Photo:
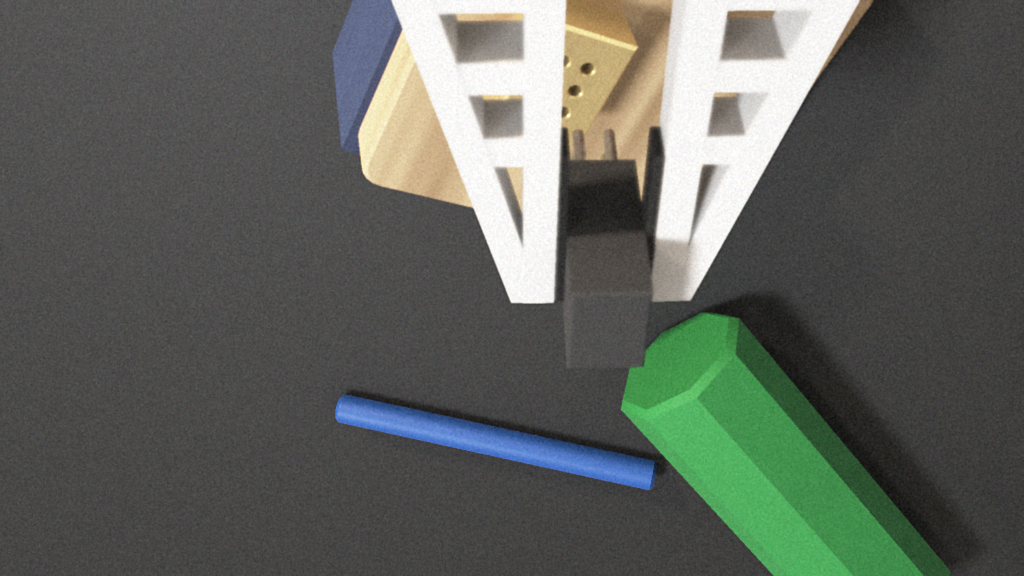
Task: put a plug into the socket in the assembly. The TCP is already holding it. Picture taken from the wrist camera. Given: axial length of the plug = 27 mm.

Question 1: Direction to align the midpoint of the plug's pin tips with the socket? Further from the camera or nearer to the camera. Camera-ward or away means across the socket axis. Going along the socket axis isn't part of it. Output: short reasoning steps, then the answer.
Tip at (591, 157), socket at (562, 88)
Gap along the axis ≈ 15.0 mm
Pushed straight in, it lands at (566, 82)
Its miss has a component of 4.4 px nearer to the camera
Scale that way ≈ 6.38 px/mm
Offset = 4.4 / 6.38 = 0.7 mm
So: Further
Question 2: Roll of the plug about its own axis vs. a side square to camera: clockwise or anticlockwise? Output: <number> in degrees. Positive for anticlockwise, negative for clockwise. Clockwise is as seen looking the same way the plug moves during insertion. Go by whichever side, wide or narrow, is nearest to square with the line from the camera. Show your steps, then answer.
Across its tip, its midline runs from (572, 157) to (610, 157)
Square to the camera, that would run from (572, 159) to (610, 155)
So it's rolled about 7° clockwise
So: -7
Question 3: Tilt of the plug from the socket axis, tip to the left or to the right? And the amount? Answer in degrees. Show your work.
Tip at (591, 157)
20 mm back along its center line: (603, 281)
If it were straight, that would be at (631, 277)
The difference has a component of 27.7 px to the left
At about 9.62 px/mm, that's 27.7 / 9.62 = 2.9 mm
Its rear end leans asin(2.9 / 20) = 8° that way, so its tip points to the right
So: 8 degrees right
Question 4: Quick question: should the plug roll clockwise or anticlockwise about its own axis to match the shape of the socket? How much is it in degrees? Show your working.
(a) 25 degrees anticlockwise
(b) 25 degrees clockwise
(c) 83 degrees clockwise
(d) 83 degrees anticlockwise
Across its tip, its midline runs from (572, 157) to (610, 157)
Matched to the socket, that would run from (574, 151) to (608, 163)
So it's rolled about 25° anticlockwise
So: b
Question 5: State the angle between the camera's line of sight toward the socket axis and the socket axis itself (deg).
38
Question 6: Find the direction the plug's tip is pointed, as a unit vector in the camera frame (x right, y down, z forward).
[-0.02, -0.73, 0.68]
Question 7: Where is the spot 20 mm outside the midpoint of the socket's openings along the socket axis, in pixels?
(596, 191)
